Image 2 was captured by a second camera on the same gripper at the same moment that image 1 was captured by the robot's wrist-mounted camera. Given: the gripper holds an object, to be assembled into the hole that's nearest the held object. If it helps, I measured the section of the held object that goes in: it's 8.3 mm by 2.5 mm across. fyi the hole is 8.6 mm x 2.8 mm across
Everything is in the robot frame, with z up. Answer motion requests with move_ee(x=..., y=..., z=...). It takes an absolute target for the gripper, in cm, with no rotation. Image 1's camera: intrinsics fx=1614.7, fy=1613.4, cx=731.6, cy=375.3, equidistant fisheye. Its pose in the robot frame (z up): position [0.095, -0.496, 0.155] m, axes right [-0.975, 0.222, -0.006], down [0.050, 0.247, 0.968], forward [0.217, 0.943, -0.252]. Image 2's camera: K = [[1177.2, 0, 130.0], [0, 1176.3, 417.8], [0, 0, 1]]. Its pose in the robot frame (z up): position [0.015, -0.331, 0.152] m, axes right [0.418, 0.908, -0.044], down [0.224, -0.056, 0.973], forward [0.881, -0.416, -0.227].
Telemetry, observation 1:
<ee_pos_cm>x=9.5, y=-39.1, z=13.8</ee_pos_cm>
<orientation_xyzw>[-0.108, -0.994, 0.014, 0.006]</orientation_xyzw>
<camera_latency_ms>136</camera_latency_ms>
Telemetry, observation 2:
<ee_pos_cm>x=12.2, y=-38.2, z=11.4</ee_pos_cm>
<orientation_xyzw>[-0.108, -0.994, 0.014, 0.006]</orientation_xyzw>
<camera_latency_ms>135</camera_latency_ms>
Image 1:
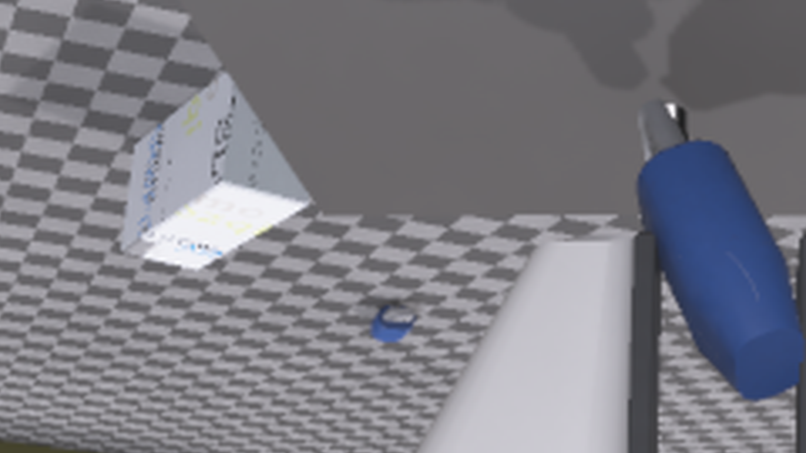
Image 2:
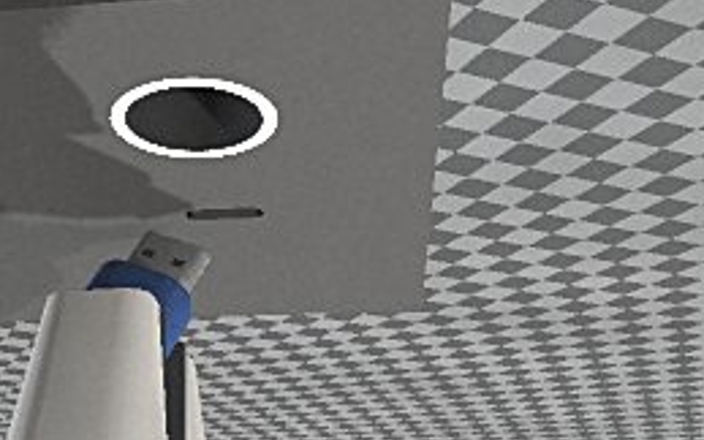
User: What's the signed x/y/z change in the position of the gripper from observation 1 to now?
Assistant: x=2.7, y=0.9, z=-2.4
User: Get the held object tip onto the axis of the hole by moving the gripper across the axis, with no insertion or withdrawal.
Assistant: move_ee(x=12.2, y=-37.7, z=11.4)
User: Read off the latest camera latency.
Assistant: 135 ms
